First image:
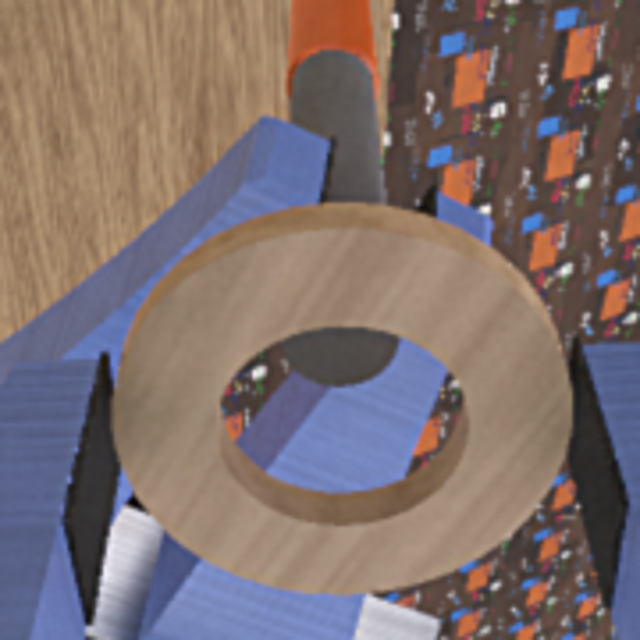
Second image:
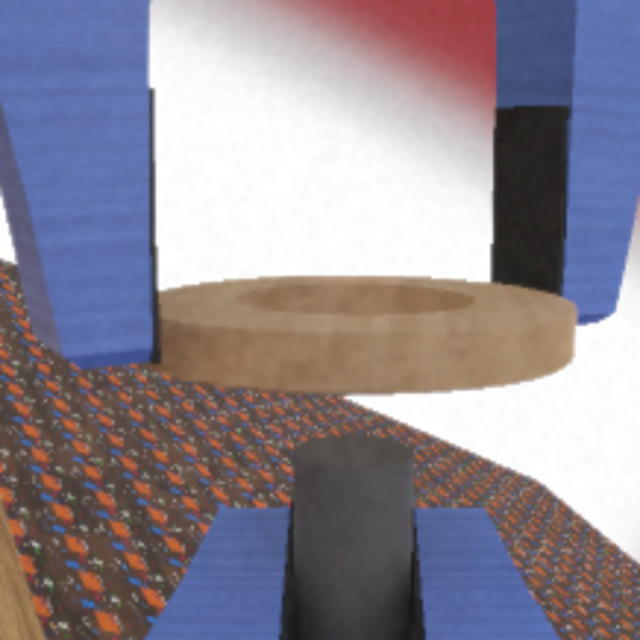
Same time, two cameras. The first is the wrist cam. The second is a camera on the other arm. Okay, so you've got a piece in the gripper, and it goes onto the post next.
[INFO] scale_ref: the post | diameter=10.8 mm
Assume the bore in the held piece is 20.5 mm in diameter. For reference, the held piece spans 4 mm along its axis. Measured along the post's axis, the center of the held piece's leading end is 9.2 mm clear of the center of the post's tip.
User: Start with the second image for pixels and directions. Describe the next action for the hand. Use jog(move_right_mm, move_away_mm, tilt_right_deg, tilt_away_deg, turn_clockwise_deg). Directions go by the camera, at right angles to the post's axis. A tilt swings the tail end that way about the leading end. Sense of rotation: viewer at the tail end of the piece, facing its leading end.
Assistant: jog(0.0, 0.0, 0, 0, 0)
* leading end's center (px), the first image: (341, 399)
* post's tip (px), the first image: (340, 338)
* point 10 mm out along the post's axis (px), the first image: (342, 405)
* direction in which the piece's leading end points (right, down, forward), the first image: [-0.03, -0.55, 0.84]
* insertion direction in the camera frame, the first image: [-0.03, -0.55, 0.84]
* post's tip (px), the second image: (353, 450)
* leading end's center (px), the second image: (354, 348)
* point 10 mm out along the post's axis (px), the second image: (354, 338)
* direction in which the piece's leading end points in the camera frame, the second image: [-0.01, 0.94, 0.33]
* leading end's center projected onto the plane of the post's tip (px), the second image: (353, 450)
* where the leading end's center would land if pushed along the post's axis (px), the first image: (340, 338)

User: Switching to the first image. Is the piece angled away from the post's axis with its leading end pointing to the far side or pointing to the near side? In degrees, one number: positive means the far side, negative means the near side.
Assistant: 0
